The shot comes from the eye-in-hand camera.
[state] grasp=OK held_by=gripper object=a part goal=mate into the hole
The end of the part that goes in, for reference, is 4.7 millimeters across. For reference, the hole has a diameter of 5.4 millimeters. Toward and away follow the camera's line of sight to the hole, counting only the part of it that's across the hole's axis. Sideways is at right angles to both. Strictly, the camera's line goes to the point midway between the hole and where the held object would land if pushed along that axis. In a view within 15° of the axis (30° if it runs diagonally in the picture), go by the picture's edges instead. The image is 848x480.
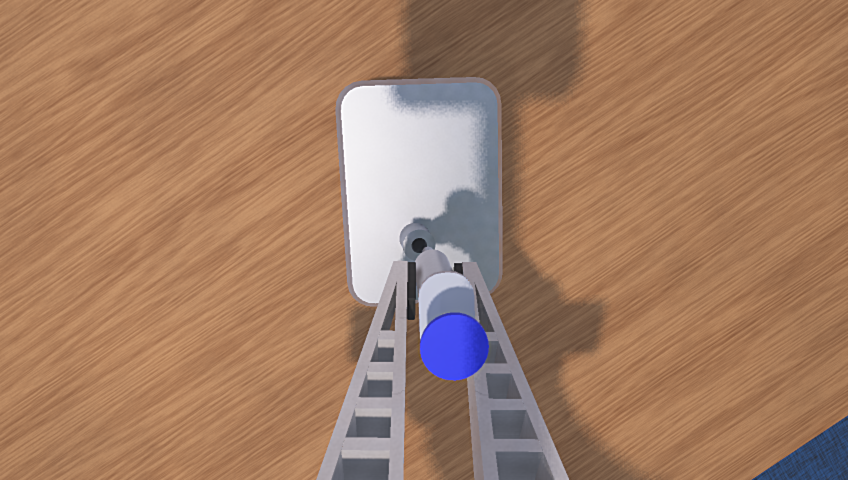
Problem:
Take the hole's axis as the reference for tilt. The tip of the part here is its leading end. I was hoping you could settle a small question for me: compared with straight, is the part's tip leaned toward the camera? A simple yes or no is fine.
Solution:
No
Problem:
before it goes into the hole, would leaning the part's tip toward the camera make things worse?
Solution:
no
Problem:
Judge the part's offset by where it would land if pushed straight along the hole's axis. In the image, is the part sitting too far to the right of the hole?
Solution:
Yes
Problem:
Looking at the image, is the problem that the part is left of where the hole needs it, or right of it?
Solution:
It's right of it.
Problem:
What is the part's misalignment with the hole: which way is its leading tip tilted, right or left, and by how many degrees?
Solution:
Right, 3 degrees
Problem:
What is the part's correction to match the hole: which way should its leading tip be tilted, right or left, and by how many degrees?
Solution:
Left, 3 degrees
